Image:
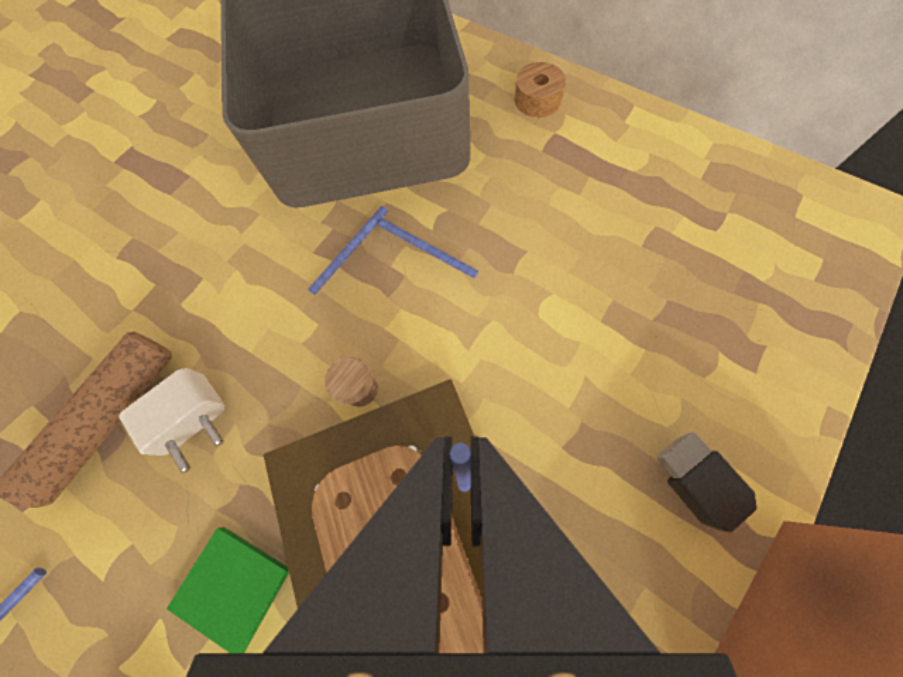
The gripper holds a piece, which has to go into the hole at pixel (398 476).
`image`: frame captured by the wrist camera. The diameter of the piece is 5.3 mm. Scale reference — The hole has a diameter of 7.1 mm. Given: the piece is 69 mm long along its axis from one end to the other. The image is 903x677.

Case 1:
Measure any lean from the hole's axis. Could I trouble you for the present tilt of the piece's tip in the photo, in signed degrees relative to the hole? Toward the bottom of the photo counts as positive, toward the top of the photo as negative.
+7°

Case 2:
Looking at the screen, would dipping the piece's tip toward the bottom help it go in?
No

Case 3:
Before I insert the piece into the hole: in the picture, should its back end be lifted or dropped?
Dropped

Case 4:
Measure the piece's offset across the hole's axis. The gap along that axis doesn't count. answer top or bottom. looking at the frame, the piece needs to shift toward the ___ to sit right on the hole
top

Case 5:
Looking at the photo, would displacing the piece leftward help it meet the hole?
Yes

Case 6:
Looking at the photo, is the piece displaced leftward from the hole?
No
